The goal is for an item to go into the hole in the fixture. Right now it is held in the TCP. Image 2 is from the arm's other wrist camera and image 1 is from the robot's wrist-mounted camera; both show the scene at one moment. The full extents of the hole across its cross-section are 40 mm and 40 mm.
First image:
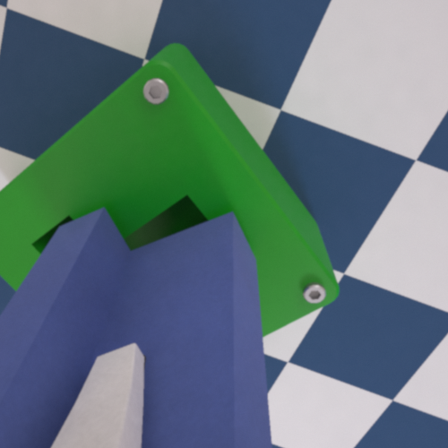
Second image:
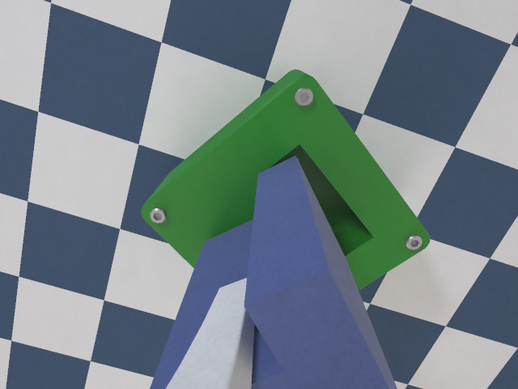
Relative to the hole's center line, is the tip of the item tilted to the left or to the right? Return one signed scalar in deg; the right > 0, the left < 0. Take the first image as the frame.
-1
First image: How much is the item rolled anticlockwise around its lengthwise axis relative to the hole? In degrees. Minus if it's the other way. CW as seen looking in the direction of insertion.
-12
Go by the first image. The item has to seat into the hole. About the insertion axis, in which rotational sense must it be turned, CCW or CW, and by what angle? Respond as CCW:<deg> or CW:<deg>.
CCW:12
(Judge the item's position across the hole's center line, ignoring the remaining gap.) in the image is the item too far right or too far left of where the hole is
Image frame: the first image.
too far right
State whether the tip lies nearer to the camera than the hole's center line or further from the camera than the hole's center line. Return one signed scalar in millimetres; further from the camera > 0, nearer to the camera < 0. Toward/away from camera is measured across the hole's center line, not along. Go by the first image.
-2.7
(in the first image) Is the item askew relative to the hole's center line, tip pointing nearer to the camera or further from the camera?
nearer
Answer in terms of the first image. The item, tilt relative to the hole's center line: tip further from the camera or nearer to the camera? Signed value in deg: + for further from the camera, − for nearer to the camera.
-2
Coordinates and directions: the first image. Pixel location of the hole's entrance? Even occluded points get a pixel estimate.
[141, 261]
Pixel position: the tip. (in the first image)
[168, 264]
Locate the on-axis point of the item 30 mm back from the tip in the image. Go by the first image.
[150, 350]
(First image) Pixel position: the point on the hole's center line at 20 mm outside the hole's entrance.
[125, 309]
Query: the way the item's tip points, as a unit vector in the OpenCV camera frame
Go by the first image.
[0.14, -0.48, 0.87]
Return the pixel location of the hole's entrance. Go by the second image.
[287, 229]
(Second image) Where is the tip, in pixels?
[266, 234]
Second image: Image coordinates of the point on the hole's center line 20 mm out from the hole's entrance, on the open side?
[291, 261]
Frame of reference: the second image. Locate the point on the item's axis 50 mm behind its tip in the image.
[264, 347]
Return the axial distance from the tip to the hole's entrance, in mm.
2.1 mm
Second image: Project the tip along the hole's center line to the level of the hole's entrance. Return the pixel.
[266, 231]
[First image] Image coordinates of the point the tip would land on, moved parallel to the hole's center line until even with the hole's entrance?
[169, 259]
